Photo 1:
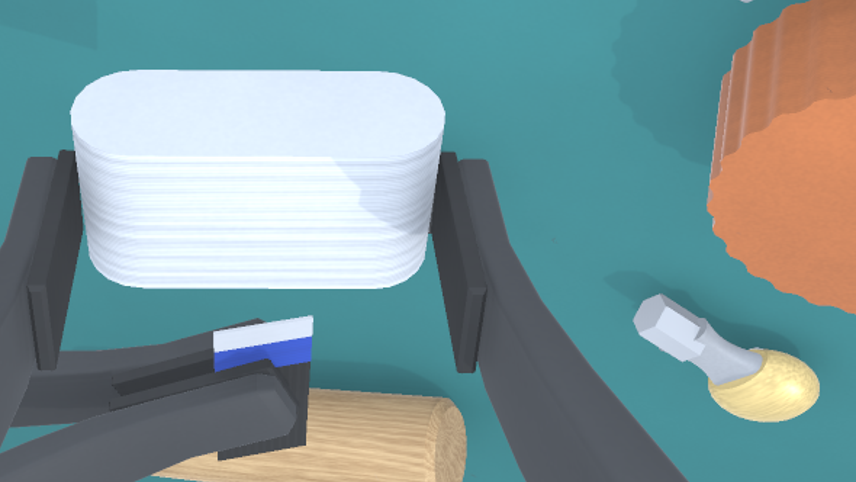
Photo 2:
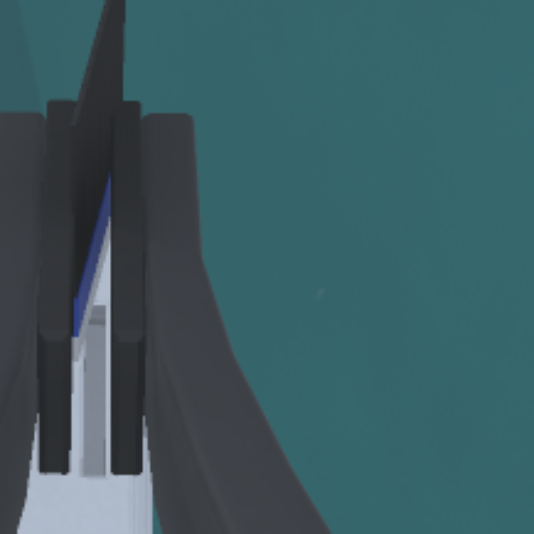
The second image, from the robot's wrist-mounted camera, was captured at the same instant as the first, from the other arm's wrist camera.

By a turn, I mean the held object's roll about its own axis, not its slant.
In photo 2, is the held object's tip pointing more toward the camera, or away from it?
away
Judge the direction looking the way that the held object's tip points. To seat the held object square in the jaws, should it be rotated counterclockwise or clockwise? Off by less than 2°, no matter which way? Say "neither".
counterclockwise
